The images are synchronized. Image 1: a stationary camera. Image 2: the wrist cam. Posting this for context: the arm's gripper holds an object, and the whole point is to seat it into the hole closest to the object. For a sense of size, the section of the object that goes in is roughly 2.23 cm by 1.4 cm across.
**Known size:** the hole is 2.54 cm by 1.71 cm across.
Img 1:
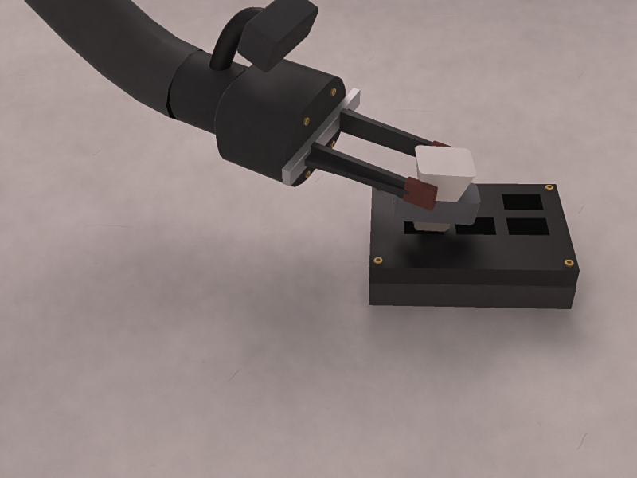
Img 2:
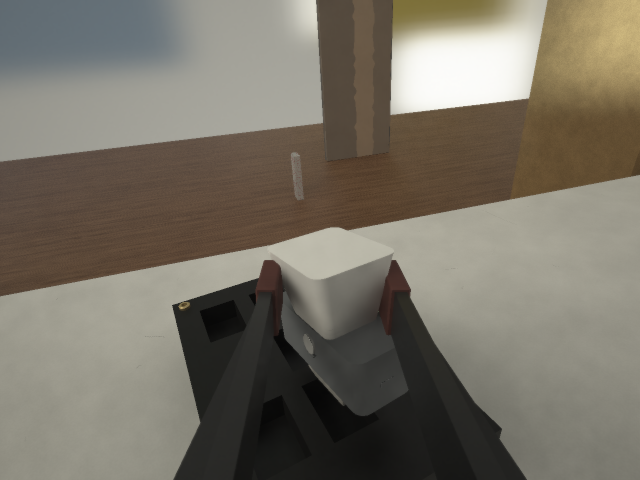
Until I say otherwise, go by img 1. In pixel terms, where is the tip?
(429,224)

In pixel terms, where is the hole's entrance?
(423,225)

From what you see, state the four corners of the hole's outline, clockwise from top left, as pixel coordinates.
(403,217), (442,217), (443,234), (404,234)

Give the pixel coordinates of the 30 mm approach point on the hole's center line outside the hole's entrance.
(425,189)

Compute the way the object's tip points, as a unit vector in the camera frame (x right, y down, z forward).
[-0.07, 0.73, 0.68]

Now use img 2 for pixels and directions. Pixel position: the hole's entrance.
(338,401)

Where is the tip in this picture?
(342,382)

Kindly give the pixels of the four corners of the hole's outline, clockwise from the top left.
(301,386), (341,368), (379,419), (334,443)

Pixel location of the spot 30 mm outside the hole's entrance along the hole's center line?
(334,336)

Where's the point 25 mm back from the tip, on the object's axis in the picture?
(335,322)

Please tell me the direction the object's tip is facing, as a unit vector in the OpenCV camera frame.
[0.11, 0.93, 0.34]

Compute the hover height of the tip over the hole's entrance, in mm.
4

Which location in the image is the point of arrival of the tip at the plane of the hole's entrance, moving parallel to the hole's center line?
(342,390)

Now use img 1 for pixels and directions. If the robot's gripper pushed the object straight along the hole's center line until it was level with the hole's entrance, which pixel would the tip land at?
(429,229)

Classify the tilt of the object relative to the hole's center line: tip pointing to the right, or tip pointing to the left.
Left

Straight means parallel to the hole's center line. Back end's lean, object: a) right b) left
a

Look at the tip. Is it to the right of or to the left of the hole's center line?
Right

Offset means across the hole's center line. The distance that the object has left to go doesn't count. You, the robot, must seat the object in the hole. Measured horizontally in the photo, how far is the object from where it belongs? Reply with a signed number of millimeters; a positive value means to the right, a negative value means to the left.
+4 mm

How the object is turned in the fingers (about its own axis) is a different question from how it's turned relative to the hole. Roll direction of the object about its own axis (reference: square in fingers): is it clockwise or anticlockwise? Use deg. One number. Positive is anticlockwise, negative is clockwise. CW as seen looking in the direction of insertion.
+29.6

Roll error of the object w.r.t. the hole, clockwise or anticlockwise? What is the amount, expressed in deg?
4.6° anticlockwise

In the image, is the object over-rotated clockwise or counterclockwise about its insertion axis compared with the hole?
counterclockwise

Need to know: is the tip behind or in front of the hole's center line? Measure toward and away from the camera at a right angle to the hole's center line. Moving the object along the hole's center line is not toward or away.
In front

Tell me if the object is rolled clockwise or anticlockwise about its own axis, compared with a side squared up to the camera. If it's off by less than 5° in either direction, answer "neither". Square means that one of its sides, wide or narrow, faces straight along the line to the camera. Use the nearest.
Anticlockwise
